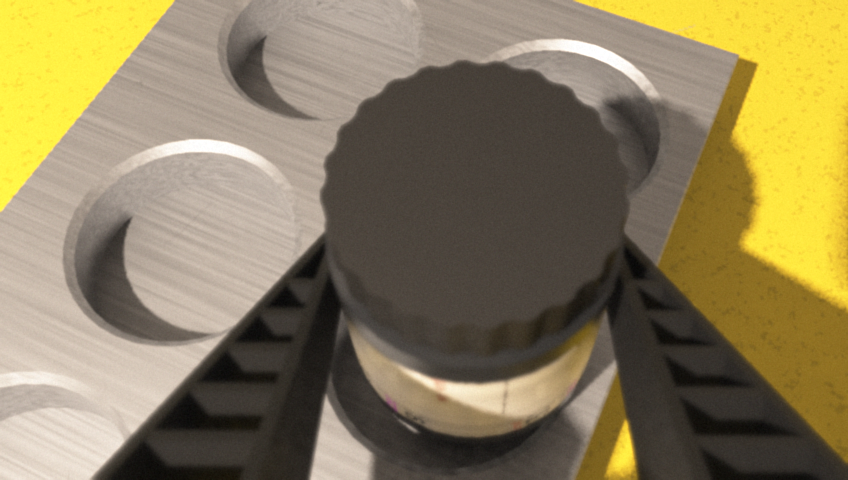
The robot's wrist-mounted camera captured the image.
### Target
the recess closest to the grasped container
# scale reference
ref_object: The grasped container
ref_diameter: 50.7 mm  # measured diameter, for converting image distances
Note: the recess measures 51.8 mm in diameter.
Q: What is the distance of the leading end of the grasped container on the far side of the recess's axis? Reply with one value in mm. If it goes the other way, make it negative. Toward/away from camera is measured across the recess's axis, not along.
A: +3.1
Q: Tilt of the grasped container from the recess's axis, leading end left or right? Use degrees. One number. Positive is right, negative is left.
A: +1
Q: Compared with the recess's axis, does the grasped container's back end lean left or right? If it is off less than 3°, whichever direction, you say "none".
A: none
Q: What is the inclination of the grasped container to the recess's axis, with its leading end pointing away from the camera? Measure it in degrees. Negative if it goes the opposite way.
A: +3
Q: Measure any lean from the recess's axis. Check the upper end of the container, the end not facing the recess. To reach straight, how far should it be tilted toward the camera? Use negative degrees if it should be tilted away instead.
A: -3°
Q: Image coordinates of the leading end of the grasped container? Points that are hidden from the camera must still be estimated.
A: (472, 330)
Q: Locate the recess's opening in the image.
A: (447, 348)
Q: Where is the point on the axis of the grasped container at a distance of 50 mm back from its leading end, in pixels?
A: (473, 222)
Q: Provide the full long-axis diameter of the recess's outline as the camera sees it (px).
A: 236 px
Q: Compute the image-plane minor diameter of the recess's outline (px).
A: 218 px
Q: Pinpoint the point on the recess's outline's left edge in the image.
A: (329, 343)
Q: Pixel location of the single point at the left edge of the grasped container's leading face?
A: (366, 326)
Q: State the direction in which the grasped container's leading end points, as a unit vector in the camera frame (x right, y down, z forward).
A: [0.03, 0.45, 0.89]
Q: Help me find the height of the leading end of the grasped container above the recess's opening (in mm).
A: 3.5 mm
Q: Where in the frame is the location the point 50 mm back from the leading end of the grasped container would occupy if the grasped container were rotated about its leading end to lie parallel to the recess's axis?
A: (481, 208)
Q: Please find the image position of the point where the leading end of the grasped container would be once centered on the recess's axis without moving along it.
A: (447, 342)
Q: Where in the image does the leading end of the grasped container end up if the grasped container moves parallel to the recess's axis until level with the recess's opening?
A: (472, 336)
